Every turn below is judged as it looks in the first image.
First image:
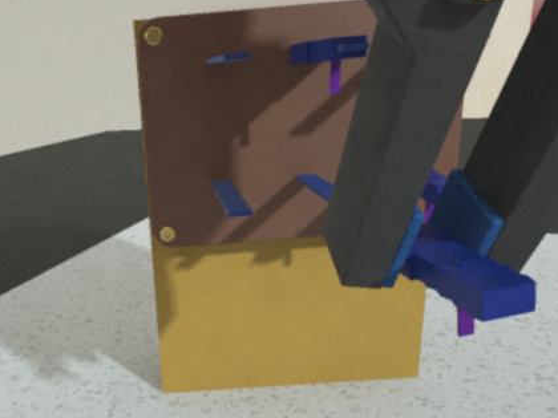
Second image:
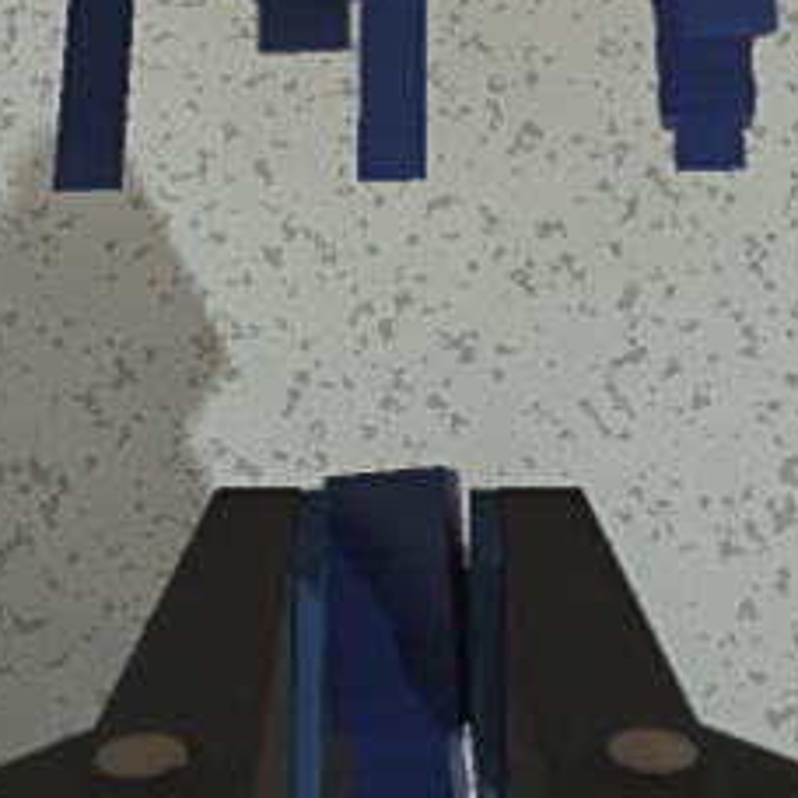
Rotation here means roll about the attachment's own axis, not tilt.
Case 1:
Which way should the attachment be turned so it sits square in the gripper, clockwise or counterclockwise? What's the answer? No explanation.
clockwise

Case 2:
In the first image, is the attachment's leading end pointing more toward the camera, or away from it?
away
